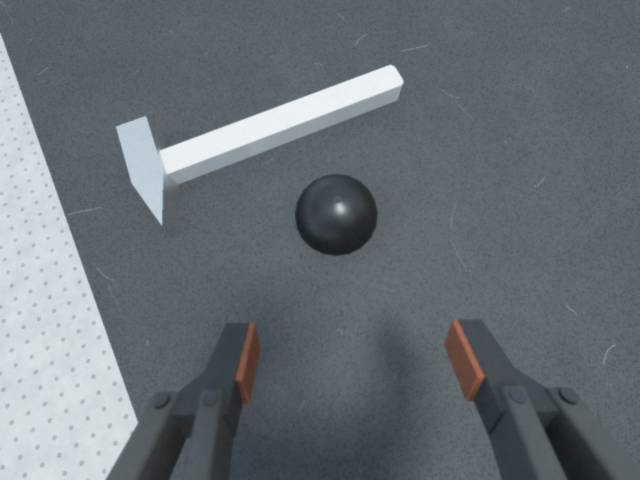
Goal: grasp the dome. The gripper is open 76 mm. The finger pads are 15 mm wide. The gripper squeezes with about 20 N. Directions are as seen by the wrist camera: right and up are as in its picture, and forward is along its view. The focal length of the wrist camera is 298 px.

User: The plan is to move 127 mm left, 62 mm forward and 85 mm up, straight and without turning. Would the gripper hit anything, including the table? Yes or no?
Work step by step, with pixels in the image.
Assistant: Path of the gripper's tip: (352, 334) to (133, 163)
Height above the table: 81 mm to 47 mm
Nothing is in the way.
Answer: No
